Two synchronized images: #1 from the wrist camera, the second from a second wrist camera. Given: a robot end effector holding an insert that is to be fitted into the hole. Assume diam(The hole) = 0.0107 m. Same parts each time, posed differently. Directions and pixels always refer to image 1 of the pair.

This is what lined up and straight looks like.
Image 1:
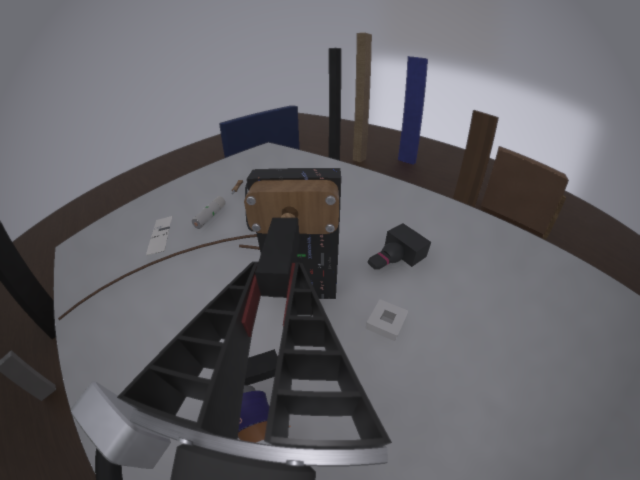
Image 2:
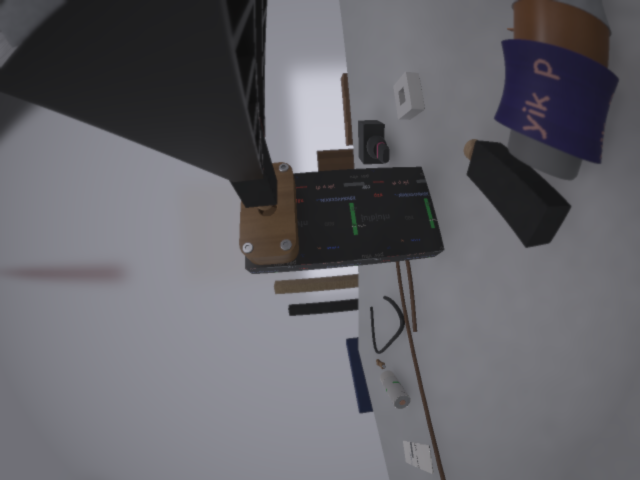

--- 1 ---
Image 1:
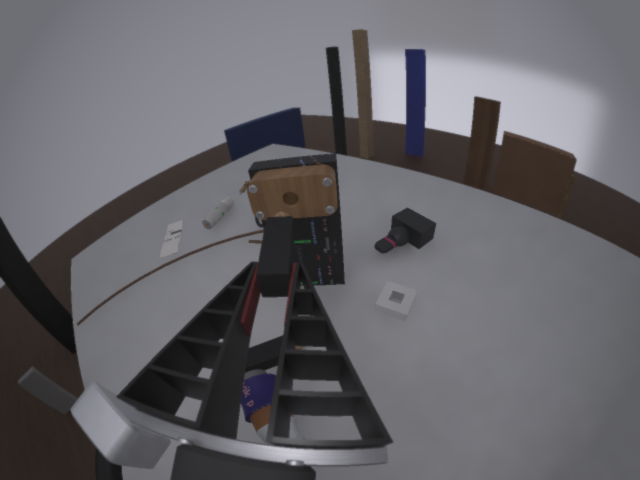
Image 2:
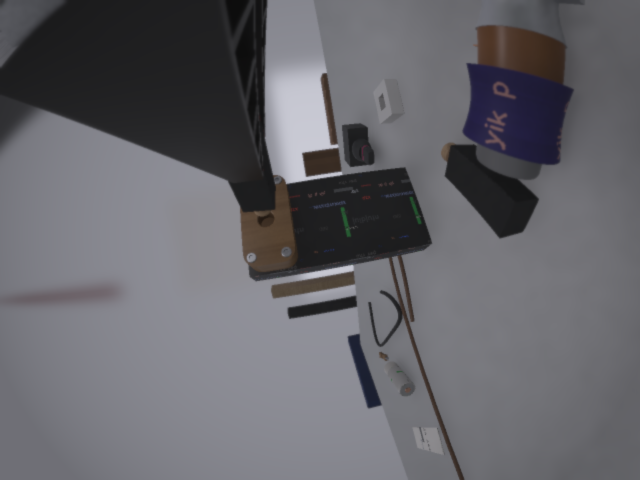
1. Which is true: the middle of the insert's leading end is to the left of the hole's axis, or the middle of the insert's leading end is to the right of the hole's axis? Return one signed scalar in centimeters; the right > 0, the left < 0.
-0.20

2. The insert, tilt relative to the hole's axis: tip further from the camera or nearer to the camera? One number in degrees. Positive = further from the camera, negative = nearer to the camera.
0

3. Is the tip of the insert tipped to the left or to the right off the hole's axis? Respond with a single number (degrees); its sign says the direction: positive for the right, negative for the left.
-5
